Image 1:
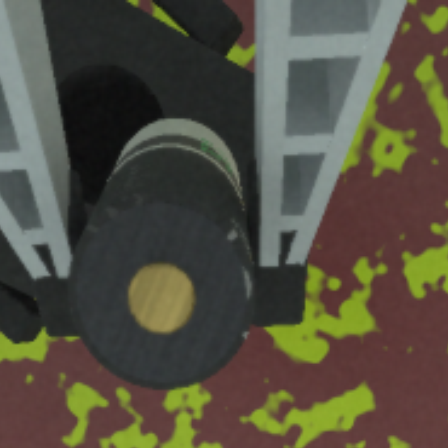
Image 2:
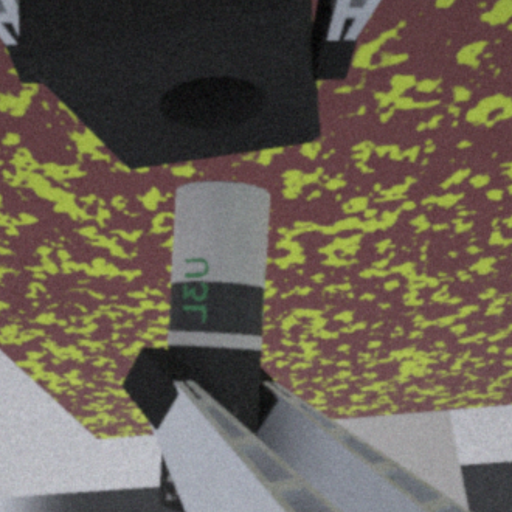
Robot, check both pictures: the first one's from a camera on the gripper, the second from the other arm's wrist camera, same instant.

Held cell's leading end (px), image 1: (176, 190)
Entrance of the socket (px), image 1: (105, 137)
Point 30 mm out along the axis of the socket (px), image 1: (84, 129)
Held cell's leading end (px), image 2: (223, 192)
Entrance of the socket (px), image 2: (212, 104)
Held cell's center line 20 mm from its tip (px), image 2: (218, 281)
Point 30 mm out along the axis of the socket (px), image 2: (219, 249)
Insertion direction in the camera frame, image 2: [-0.05, -0.99, 0.09]
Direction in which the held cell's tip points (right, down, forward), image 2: [0.06, -1.00, -0.01]
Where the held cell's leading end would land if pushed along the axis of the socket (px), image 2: (220, 136)
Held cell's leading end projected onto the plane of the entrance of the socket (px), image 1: (179, 190)

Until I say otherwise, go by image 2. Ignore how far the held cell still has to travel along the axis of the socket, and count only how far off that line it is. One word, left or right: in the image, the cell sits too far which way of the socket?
right

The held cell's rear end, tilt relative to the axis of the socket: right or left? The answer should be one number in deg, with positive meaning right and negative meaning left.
-6

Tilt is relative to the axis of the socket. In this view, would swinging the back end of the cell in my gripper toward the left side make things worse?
Yes

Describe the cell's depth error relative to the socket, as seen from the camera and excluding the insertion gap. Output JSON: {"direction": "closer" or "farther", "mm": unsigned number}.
{"direction": "farther", "mm": 15.2}

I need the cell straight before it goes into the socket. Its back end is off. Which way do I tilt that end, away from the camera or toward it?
Toward the camera.

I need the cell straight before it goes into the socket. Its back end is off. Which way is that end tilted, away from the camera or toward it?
Away from the camera.

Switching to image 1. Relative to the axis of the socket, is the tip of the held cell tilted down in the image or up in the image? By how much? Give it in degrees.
8 degrees up

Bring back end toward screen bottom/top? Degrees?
Toward screen top, 8°

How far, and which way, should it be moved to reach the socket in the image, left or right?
12.8 mm left
